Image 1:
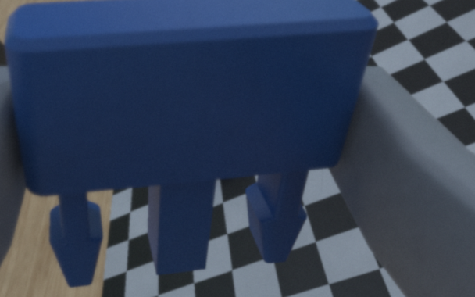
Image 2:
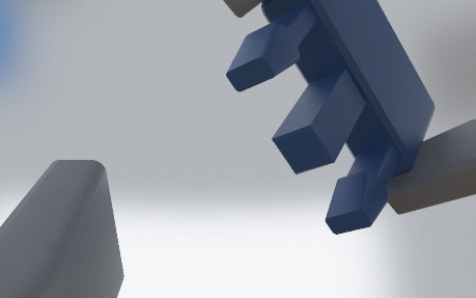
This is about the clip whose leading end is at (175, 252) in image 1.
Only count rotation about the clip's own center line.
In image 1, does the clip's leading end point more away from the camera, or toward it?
away
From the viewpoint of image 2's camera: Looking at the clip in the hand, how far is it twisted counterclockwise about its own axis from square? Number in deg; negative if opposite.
-8
